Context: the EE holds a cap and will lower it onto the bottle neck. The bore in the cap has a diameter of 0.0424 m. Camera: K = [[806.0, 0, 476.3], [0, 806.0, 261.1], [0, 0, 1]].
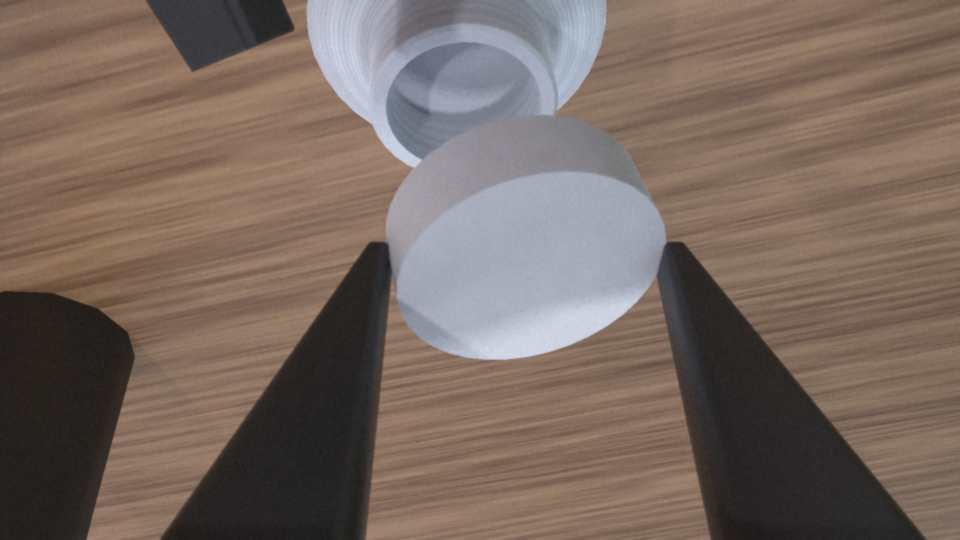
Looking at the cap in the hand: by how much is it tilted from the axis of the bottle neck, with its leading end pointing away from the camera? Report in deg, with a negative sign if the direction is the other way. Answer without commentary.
-1
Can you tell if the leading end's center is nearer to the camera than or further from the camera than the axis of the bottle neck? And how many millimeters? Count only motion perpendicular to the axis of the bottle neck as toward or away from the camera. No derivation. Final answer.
nearer, 4.5 mm
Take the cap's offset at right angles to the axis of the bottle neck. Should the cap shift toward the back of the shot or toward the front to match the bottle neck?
Toward the back
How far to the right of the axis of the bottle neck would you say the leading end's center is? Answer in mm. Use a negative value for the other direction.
+7.6
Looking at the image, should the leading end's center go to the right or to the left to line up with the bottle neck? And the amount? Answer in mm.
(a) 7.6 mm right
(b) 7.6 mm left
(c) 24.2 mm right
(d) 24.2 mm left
b
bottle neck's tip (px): (464, 109)
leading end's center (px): (513, 218)
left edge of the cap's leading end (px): (387, 244)
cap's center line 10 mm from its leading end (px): (527, 259)
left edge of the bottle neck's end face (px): (374, 119)
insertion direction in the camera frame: [-0.06, -0.74, 0.67]
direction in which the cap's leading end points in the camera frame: [-0.20, -0.73, 0.66]
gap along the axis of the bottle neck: 38.7 mm
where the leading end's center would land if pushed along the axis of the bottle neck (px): (497, 88)
